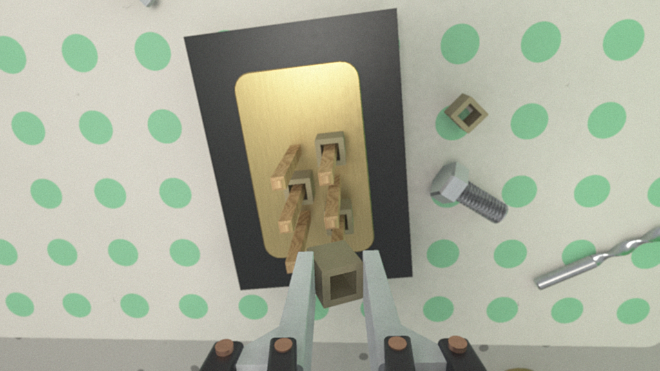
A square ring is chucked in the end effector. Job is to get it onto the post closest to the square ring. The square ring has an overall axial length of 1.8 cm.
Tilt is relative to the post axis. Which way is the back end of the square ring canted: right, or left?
It's canted right.

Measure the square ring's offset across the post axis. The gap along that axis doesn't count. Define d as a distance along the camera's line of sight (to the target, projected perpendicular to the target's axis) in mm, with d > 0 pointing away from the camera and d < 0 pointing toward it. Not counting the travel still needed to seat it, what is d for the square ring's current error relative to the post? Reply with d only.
4.9

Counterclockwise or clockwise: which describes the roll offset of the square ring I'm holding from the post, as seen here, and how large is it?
Clockwise, 5.1°.

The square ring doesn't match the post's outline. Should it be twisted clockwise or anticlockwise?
anticlockwise

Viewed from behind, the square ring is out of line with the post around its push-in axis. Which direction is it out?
Clockwise
